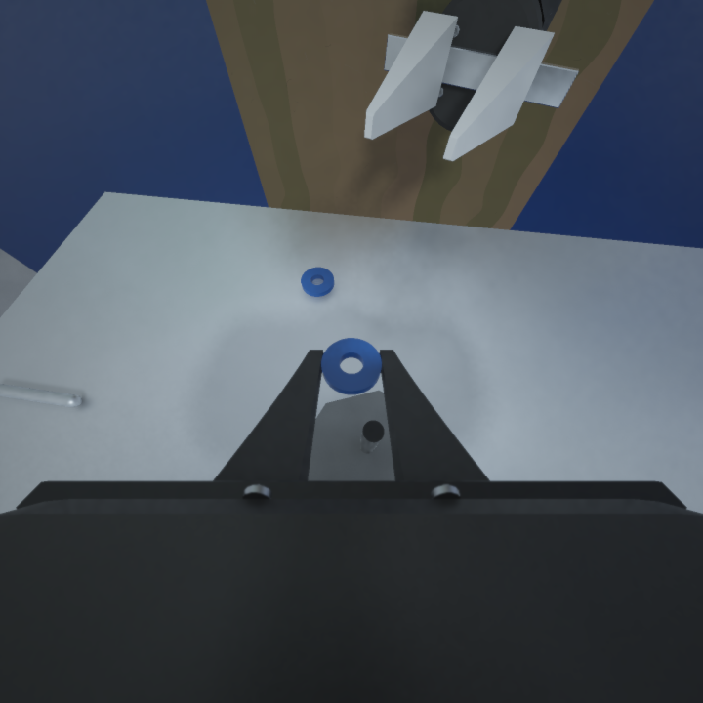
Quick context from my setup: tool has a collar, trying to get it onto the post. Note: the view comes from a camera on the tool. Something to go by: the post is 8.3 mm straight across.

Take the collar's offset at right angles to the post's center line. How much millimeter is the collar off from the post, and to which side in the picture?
11.8 mm to the left

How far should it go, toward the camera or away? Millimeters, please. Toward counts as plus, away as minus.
+22.8 mm

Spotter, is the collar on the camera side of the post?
No

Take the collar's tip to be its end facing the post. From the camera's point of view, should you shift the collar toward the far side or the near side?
The near side
